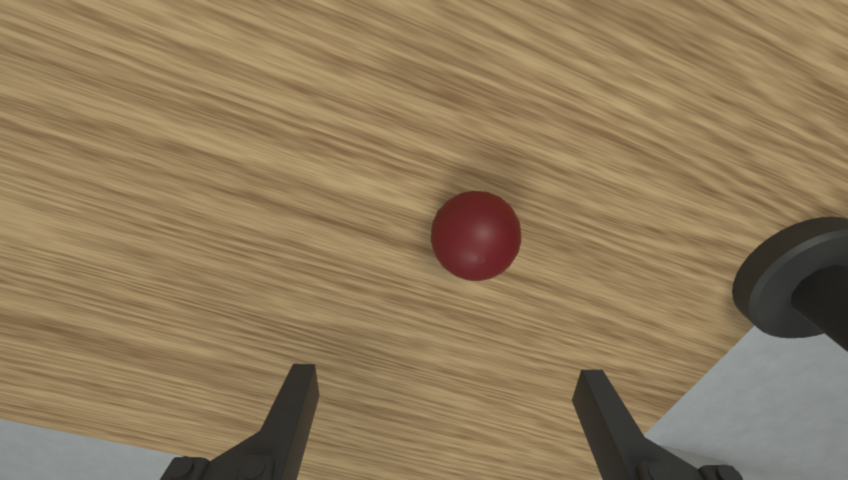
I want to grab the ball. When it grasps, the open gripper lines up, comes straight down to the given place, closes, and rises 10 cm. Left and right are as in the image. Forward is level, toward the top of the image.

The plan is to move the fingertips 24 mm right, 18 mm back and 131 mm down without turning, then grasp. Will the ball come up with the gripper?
Yes.

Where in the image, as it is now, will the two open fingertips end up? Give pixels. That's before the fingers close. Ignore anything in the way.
(411, 226) and (536, 229)

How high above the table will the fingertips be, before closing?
23 mm

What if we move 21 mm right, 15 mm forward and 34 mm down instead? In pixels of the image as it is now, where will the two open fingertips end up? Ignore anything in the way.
(395, 270) and (612, 275)

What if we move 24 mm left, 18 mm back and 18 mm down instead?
(268, 376) and (482, 380)

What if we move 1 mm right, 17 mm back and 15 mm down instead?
(335, 380) and (554, 384)

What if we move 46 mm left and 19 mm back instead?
(176, 423) and (418, 427)
